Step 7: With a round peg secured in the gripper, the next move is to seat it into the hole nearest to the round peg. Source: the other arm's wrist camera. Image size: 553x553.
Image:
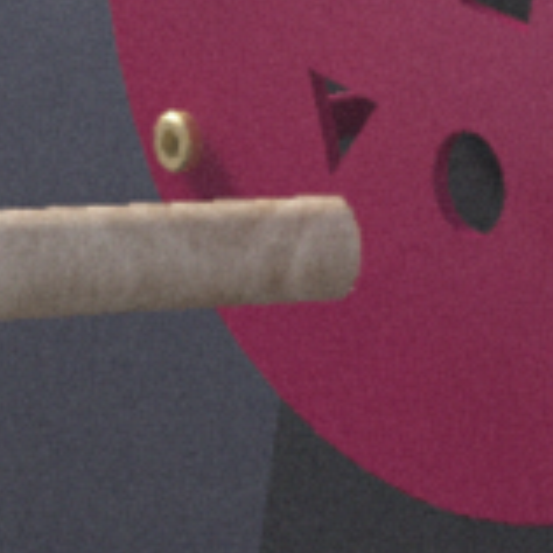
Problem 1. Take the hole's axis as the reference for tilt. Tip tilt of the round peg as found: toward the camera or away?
As found, the tip is tilted 17° toward the camera.
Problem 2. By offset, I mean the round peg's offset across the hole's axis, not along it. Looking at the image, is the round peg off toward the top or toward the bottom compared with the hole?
It's off toward the bottom of the image.
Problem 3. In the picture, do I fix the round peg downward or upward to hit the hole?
Fix it upward in the picture.
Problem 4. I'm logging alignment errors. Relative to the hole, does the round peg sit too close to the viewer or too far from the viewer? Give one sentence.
It sits too far from the viewer.
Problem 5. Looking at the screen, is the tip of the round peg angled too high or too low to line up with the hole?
Too low
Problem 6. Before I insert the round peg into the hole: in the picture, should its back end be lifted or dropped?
Dropped
